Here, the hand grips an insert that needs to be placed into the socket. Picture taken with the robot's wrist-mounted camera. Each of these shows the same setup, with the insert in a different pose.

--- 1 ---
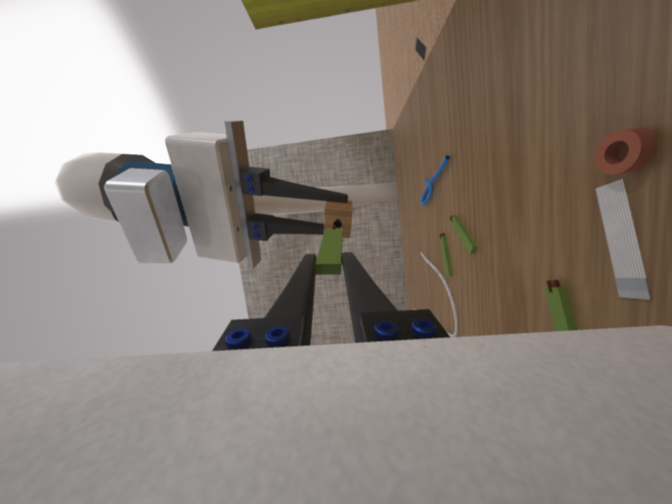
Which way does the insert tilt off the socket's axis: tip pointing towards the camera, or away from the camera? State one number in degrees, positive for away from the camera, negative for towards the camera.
9
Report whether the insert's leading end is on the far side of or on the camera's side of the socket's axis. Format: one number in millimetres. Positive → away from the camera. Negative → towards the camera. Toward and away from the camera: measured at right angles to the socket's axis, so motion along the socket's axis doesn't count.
0.0
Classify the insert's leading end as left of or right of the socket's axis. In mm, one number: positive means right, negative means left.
-1.7
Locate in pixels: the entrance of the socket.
[337, 224]
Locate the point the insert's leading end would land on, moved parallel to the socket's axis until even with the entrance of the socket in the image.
[335, 223]

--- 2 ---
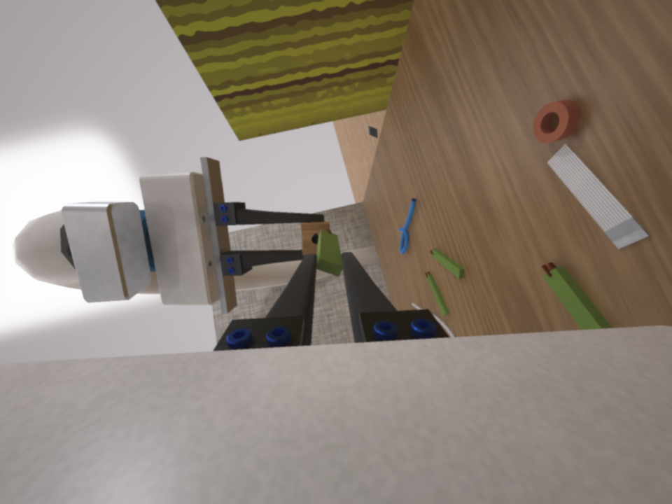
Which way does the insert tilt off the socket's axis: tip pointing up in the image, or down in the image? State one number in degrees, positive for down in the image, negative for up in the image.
-8
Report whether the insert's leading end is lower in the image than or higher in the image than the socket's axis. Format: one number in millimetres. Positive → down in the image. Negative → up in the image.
-3.9
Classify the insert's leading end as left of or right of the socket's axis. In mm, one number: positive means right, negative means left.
8.4
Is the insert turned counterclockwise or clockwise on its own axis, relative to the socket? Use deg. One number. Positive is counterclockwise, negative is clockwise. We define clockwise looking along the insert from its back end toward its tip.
-24
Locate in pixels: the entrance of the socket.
[315, 239]
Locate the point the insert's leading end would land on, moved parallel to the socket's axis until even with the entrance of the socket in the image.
[327, 233]

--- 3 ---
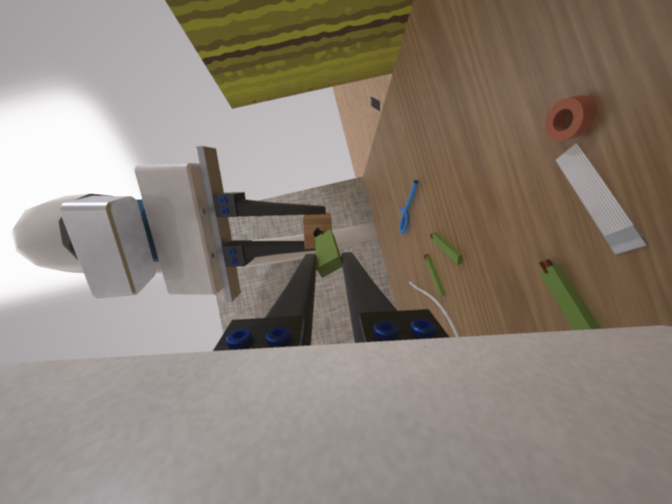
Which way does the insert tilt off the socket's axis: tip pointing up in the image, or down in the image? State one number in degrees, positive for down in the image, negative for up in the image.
0
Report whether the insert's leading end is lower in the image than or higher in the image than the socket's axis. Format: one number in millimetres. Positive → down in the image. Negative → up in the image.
0.5
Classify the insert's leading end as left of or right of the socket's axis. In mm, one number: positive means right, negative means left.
4.7
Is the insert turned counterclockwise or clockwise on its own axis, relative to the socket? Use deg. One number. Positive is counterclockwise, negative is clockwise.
27
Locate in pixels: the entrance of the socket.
[317, 233]
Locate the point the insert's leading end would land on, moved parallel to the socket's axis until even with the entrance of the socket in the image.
[324, 234]

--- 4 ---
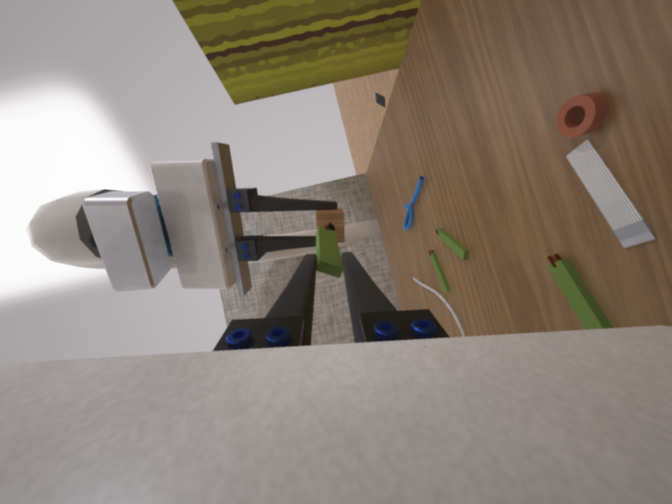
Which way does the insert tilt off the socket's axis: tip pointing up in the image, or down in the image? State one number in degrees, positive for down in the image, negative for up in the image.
-3
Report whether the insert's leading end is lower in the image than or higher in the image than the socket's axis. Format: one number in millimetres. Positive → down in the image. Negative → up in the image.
-0.5
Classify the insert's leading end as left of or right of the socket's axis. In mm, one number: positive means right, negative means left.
-3.9
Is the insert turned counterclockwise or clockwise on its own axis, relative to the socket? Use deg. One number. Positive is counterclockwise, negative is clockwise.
-23
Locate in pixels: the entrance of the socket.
[330, 228]
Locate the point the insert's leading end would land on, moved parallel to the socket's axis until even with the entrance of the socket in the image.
[325, 228]

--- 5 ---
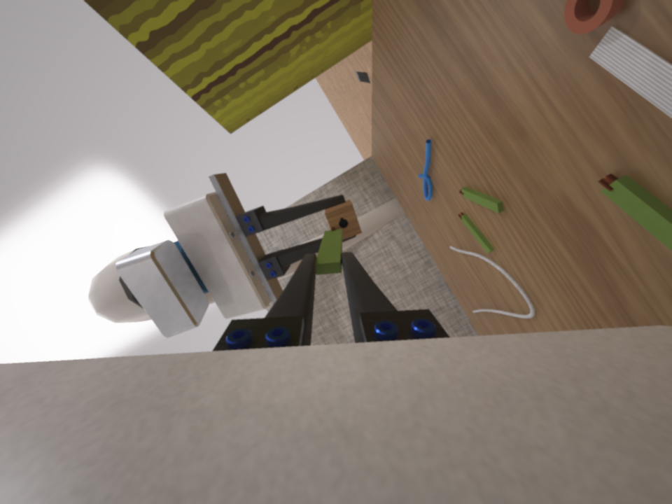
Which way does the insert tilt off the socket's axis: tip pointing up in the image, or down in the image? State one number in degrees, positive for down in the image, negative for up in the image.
-1
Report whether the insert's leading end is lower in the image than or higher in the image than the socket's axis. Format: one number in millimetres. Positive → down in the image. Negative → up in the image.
5.8
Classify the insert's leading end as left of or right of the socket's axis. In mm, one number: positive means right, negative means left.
-6.6
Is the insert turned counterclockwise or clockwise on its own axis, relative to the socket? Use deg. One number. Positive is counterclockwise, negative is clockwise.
-13
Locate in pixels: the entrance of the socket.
[343, 223]
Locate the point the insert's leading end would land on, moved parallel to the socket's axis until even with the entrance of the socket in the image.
[334, 231]

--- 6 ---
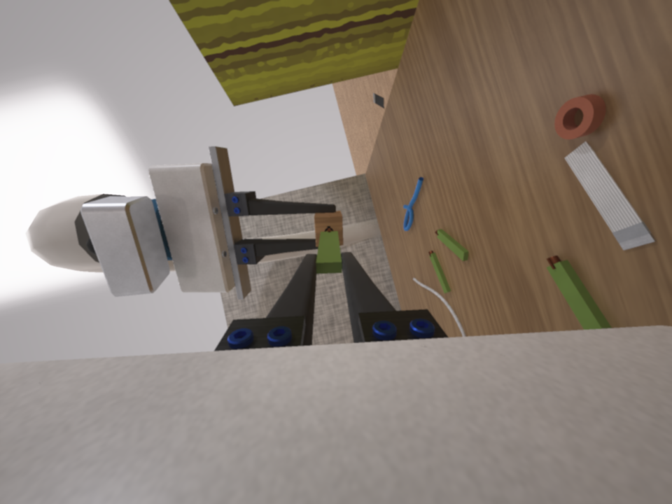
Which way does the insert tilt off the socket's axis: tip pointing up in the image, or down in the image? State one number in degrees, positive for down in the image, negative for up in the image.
0
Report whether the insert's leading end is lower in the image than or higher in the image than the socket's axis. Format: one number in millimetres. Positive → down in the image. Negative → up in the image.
0.0
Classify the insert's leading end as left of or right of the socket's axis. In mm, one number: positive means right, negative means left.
0.2
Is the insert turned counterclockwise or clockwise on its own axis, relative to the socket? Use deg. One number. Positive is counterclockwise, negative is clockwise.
0
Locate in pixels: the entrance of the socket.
[329, 231]
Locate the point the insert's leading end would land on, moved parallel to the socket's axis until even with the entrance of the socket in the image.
[329, 231]

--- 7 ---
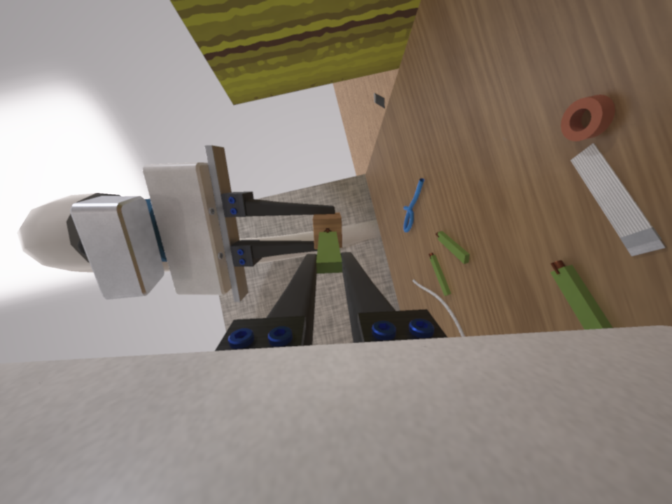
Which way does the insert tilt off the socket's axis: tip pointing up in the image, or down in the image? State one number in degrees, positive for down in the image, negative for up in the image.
0
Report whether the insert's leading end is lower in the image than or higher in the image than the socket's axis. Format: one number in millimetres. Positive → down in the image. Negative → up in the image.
0.0
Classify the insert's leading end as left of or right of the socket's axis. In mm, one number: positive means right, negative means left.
0.0
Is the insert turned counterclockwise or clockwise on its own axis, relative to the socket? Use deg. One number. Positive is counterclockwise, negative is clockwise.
0
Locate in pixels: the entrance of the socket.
[327, 233]
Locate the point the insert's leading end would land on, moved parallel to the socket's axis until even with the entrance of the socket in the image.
[327, 233]

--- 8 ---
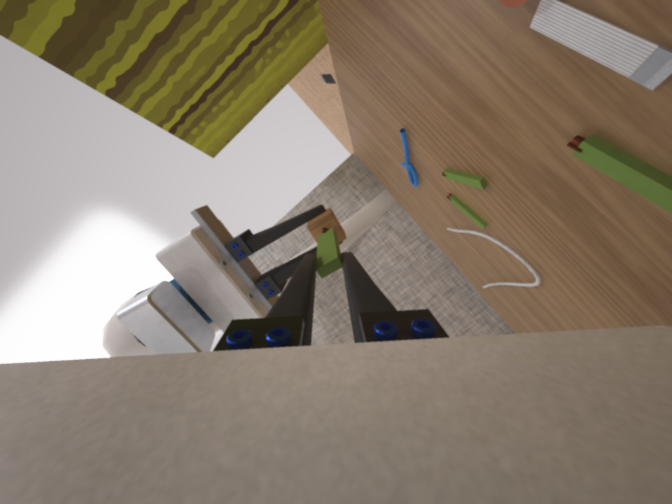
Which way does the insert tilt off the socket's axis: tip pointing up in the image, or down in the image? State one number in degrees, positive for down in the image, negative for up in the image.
0
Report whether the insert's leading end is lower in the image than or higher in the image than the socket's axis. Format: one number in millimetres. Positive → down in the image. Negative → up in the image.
0.0
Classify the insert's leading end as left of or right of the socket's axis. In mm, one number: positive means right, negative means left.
0.2
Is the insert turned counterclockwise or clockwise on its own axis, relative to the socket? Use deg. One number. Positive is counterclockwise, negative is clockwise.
0
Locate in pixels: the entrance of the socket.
[326, 232]
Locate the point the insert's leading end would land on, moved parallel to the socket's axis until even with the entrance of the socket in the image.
[327, 232]
